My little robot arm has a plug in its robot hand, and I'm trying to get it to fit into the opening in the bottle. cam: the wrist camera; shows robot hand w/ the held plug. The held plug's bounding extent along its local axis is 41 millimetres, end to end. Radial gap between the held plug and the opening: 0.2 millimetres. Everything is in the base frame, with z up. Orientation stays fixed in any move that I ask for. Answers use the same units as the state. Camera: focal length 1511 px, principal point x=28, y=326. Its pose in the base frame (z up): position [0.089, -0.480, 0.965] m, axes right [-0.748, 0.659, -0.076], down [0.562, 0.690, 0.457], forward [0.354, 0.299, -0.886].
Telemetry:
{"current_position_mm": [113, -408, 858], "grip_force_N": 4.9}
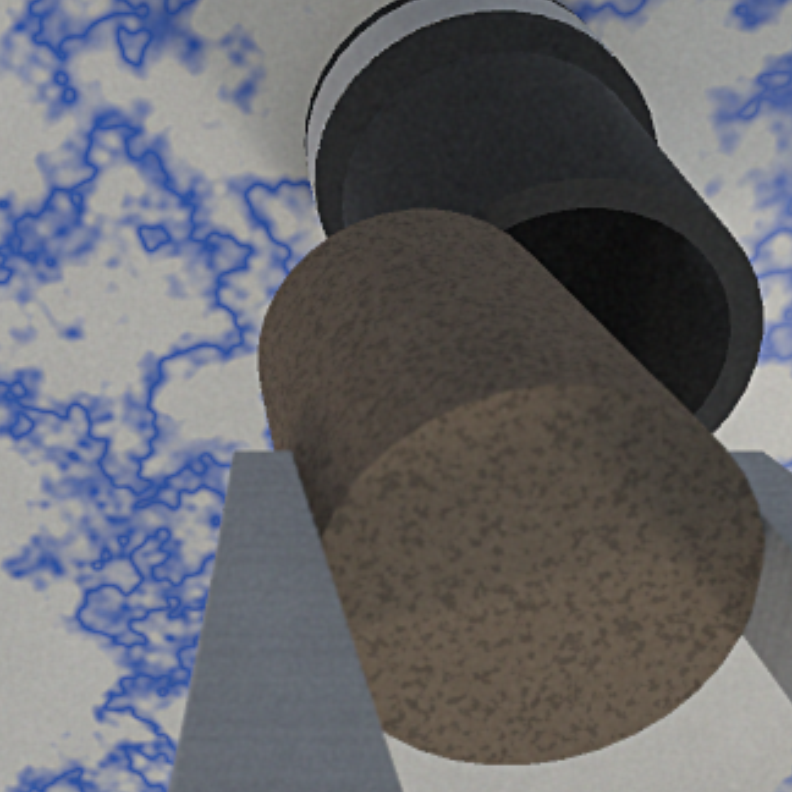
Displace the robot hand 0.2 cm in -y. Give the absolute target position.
[113, -410, 858]

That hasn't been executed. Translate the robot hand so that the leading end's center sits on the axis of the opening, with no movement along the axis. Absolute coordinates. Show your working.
Now at [113, -408, 858]
Move by [-11, 16, 0]
x: 113 - 11 = 102
y: -408 + 16 = -392
z: 858 + 0 = 858
Answer: [102, -392, 858]
